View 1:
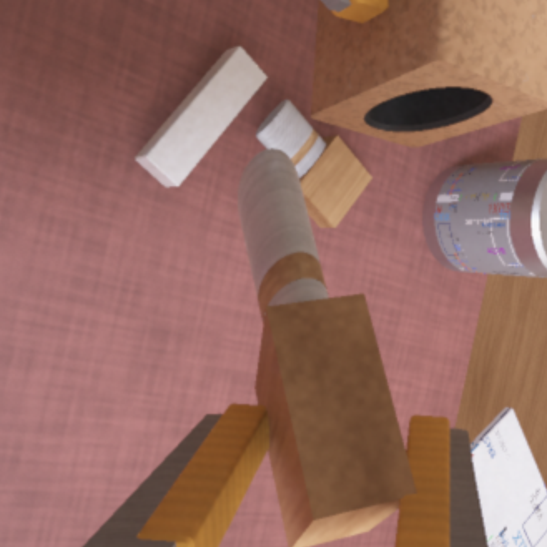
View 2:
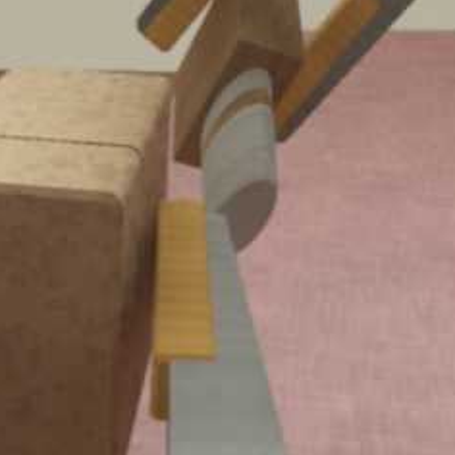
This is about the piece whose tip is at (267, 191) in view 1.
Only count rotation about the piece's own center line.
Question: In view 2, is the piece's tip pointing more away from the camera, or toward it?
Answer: toward
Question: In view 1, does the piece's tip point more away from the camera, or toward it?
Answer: away
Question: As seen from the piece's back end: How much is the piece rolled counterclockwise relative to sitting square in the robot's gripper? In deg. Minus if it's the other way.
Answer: -14
